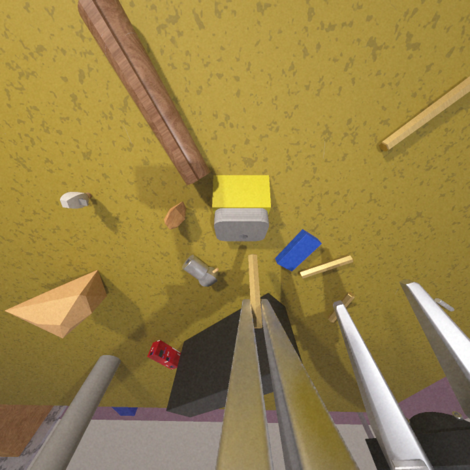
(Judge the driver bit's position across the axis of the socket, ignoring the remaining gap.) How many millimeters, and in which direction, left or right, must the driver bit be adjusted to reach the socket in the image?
8.8 mm, left
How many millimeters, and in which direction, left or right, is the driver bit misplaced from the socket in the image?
8.8 mm, right
